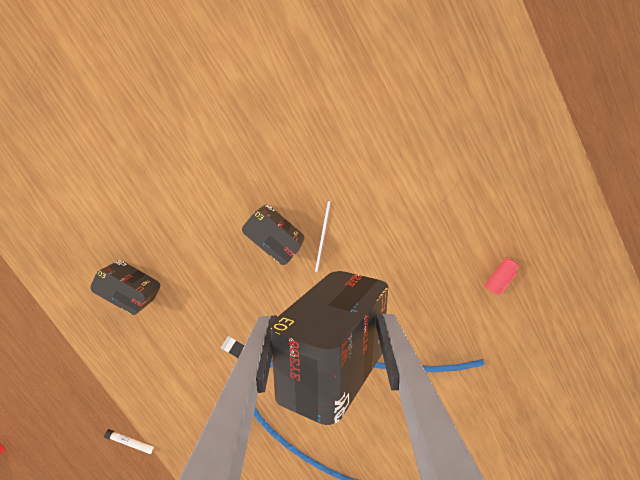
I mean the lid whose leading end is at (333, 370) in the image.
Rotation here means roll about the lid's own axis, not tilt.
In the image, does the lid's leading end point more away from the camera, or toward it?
away
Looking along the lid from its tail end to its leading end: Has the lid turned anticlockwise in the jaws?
no
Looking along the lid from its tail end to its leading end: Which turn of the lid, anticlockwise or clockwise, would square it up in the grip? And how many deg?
anticlockwise, 29°
